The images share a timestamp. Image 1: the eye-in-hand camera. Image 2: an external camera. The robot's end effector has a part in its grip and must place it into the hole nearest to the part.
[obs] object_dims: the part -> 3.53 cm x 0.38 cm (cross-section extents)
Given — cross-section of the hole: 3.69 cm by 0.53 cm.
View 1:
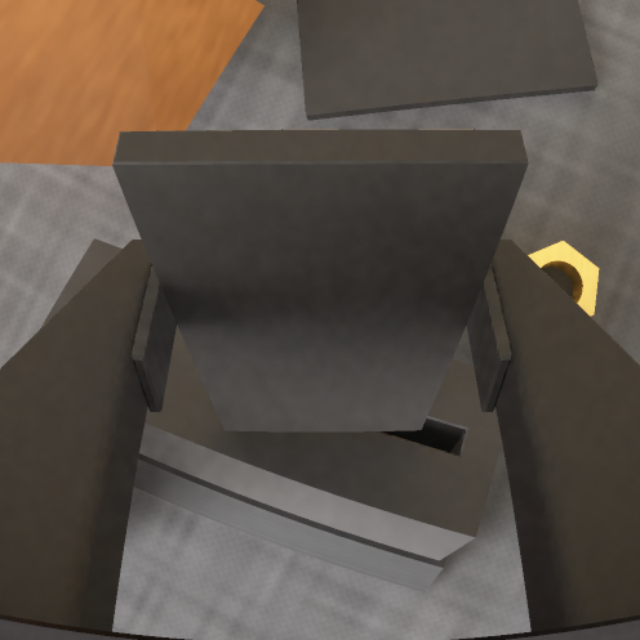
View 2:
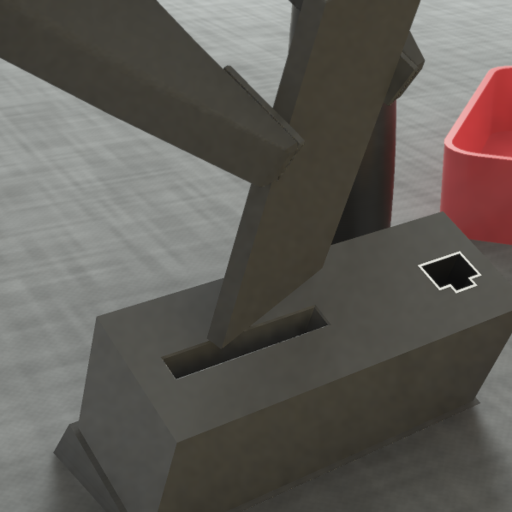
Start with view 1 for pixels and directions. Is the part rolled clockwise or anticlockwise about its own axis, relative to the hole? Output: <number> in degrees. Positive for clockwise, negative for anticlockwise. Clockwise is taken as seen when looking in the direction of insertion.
-20
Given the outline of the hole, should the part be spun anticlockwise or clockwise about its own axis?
Clockwise
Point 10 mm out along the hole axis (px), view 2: (259, 307)
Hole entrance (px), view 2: (249, 340)
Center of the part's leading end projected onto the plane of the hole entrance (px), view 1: (322, 427)
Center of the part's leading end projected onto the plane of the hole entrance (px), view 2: (264, 311)
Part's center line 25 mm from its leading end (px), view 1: (322, 374)
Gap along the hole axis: 2.9 mm
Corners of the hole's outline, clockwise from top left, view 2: (163, 358), (314, 306), (328, 323), (176, 377)
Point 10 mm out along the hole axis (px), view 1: (373, 395)
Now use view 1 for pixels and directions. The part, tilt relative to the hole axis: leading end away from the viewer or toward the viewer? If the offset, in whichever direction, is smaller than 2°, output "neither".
neither
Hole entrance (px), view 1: (369, 413)
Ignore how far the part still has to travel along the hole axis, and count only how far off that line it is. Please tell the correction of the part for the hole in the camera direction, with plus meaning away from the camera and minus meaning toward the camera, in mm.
+4.3 mm
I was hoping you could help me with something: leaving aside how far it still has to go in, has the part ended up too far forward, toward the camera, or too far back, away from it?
forward
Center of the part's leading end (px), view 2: (267, 301)
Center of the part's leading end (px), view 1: (323, 422)
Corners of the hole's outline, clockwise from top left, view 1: (281, 369), (466, 429), (459, 455), (271, 394)
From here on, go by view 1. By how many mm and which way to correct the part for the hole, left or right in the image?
8.0 mm right
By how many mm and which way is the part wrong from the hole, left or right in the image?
8.0 mm left
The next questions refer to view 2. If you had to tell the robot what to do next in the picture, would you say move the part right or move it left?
I'd say move it left.
